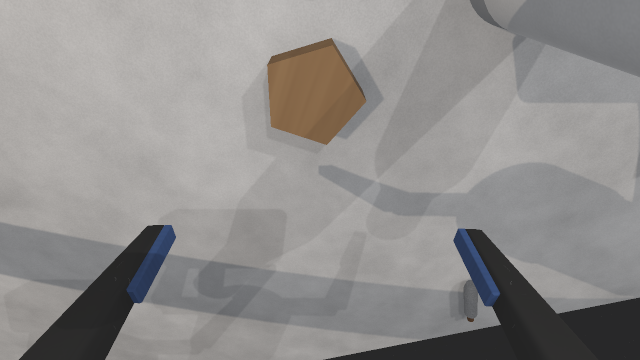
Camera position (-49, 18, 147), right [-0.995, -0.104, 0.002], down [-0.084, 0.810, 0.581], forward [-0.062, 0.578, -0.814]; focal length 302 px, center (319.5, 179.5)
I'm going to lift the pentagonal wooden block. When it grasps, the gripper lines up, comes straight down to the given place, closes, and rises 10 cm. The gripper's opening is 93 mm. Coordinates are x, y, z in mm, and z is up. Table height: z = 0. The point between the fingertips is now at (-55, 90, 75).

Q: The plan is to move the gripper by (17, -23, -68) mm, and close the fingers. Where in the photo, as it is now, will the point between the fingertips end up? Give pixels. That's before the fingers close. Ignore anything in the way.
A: (284, 88)

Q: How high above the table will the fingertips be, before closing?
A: 7 mm

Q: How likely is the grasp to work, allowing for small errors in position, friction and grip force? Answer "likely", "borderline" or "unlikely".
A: likely

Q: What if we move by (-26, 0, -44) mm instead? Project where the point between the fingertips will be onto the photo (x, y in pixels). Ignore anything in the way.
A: (372, 167)

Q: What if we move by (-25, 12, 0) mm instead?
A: (381, 260)
